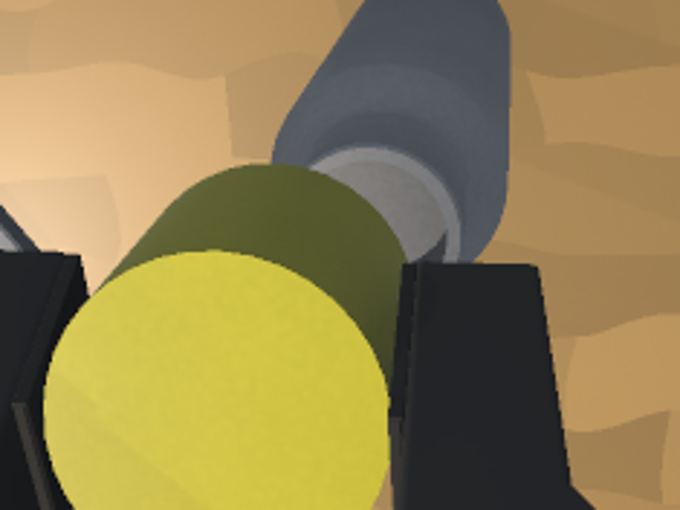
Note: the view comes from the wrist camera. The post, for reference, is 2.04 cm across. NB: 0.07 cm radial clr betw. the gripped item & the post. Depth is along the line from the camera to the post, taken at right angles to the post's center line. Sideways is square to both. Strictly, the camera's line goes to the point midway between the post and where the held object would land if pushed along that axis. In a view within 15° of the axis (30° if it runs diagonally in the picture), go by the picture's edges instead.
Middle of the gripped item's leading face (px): [274, 301]
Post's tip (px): [369, 236]
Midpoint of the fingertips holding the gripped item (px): [250, 334]
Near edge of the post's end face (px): [401, 154]
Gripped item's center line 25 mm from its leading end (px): [218, 416]
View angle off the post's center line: 19.2 degrees
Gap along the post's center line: 0.023 m
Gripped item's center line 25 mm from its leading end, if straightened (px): [218, 422]
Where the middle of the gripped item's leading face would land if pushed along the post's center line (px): [310, 223]

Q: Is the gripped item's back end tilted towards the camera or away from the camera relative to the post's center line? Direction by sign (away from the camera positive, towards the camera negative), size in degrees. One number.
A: -1.2

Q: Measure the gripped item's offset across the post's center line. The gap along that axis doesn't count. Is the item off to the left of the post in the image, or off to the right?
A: It's off to the left.

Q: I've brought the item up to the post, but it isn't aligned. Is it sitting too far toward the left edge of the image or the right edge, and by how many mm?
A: The left edge, 6 mm
